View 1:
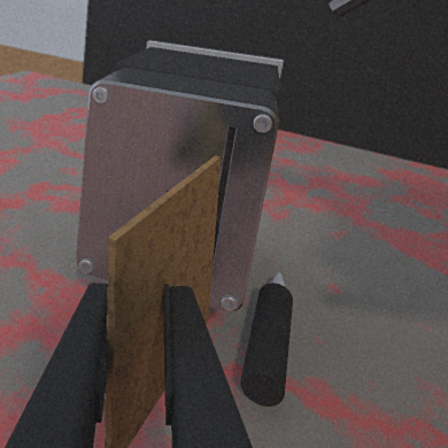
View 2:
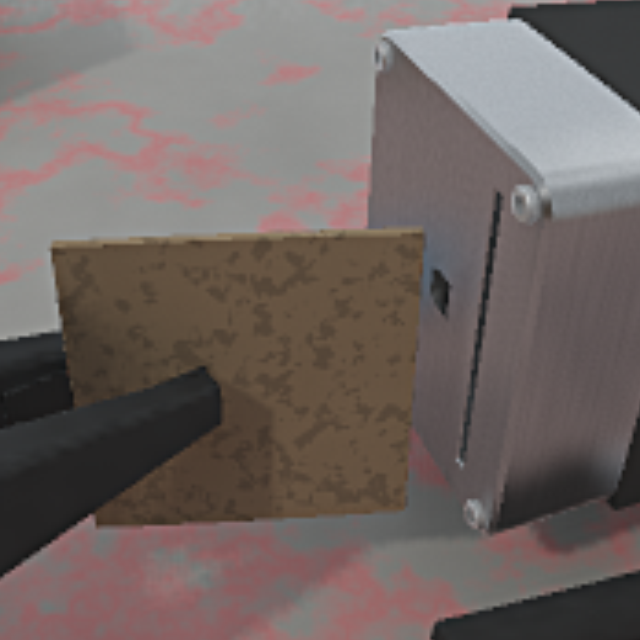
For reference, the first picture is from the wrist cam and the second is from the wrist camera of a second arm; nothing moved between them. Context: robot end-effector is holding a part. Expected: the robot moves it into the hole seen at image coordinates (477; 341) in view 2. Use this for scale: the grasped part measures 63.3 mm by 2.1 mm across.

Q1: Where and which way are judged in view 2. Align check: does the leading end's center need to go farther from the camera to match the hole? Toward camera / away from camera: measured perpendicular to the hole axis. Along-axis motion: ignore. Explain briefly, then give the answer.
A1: View 2: leading end at (413, 382), hole at (477, 341)
View 1: leading end at (211, 242), hole at (218, 209)
Let g be the gap along the axis, d the offset away from view 2's camera, and s the offset downward in view 2
s ≈ 4.6 mm
In view 2 it looks 13.2 mm out along the axis: 0.91 g + 0.42 d - 0.01 s = 13.2
In view 1 it looks 0.1 mm across the axis (right is positive): -0.69 d + 0.73 s = 0.1
Solving: g = 12.4 mm, d = 4.7 mm
Final answer: no

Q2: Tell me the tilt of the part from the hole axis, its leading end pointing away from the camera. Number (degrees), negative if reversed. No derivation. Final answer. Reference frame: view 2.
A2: -11

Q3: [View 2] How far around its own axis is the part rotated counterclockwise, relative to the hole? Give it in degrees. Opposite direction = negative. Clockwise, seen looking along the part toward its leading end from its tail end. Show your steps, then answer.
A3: Across its leading end, its midline runs from (404, 505) to (424, 233)
Matched to the hole, that would run from (402, 496) to (426, 241)
So it's rolled about 5° counterclockwise
Final answer: 5

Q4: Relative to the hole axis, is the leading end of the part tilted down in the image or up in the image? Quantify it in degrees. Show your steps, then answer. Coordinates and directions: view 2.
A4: Leading end at (413, 382)
50 mm back along its center line: (140, 395)
If it were straight, that would be at (148, 446)
The difference has a component of 52.2 px up in the image
At about 5.72 px/mm, that's 52.2 / 5.72 = 9.1 mm
Its tail end leans asin(9.1 / 50) = 10° that way, so its leading end points down in the image
Final answer: 10° down

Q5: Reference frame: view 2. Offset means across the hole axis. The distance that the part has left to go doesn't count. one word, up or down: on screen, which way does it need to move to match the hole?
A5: up
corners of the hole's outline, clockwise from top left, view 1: (228, 127), (235, 129), (209, 283), (203, 282)
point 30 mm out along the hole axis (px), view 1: (208, 254)
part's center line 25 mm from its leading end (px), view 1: (180, 279)
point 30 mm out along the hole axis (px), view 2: (325, 377)
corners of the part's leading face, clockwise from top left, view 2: (423, 230), (425, 236), (405, 508), (403, 501)
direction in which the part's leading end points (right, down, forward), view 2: [0.98, -0.04, 0.19]
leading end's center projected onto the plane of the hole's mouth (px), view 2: (473, 367)
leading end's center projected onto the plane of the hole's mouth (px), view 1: (215, 225)

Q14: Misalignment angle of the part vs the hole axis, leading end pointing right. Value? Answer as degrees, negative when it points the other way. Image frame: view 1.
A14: 15

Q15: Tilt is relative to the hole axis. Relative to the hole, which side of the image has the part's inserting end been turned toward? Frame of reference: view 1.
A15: Right
